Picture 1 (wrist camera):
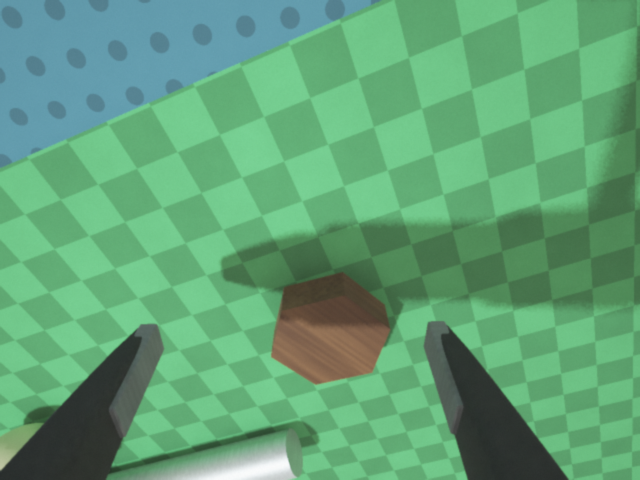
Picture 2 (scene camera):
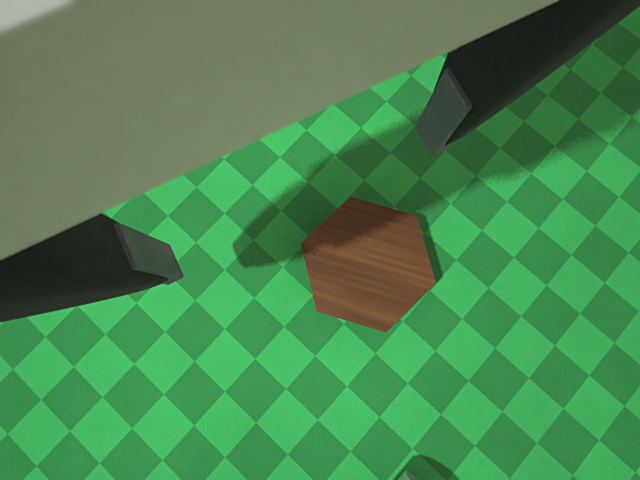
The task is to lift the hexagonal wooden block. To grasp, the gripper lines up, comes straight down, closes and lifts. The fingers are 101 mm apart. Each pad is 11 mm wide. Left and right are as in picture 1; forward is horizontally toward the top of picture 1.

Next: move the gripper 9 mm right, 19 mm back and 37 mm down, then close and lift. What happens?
It's held firmly, and lifts cleanly.

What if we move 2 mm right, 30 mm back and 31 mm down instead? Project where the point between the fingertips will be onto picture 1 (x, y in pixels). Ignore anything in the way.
[303, 337]

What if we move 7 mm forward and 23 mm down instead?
[295, 284]

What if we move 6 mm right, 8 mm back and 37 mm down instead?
[309, 291]

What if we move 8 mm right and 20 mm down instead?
[314, 301]

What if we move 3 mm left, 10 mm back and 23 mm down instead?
[290, 315]

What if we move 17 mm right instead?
[338, 335]

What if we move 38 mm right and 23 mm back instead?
[388, 376]
